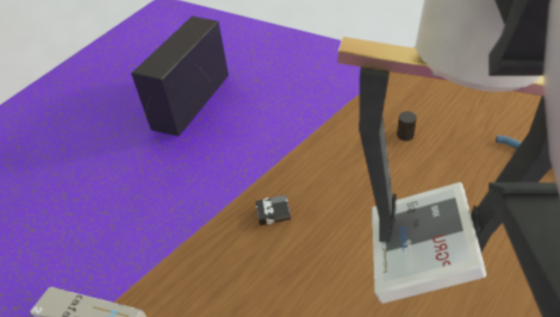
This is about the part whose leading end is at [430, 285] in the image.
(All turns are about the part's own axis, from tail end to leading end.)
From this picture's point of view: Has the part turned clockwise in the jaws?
No
